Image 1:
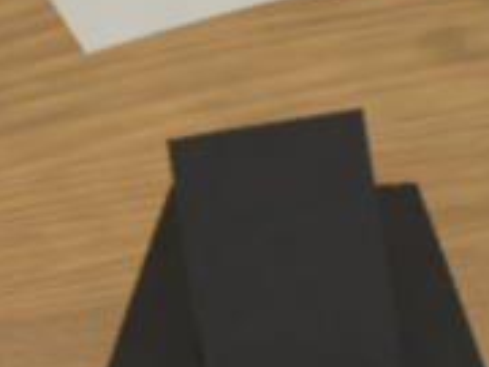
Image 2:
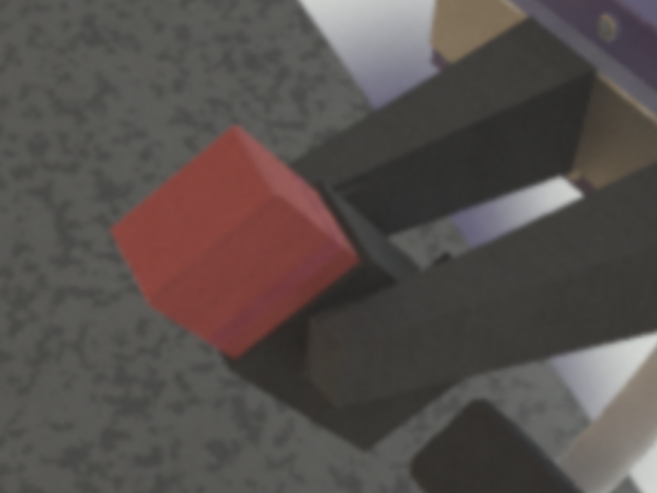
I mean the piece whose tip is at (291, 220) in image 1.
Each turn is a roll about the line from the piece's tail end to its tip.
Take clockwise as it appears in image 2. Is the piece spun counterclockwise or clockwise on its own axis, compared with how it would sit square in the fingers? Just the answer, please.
clockwise

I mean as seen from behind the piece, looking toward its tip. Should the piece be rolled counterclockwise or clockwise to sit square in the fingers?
clockwise
